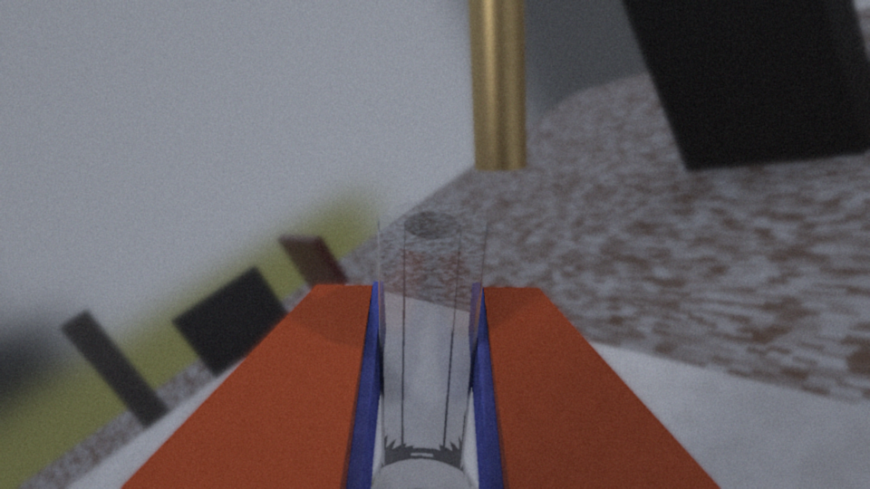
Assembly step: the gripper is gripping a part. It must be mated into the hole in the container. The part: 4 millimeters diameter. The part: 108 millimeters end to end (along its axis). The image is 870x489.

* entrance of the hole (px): (433, 224)
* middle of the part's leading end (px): (500, 168)
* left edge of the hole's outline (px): (404, 222)
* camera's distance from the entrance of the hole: 5.0 cm
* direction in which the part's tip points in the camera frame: [0.06, 0.97, 0.24]
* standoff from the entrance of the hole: 8 mm
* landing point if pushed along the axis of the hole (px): (491, 251)
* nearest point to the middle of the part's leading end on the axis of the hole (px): (436, 145)
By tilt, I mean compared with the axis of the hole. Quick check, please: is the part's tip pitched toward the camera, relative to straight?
Yes
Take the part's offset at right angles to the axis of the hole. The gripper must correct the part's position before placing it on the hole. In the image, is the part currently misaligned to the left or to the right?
To the right
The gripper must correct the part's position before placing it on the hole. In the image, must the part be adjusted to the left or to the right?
To the left
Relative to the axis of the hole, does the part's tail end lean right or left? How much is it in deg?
7 deg left
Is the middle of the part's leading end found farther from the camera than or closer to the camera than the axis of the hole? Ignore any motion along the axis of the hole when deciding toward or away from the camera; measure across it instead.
closer
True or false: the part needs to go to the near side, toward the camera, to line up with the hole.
False
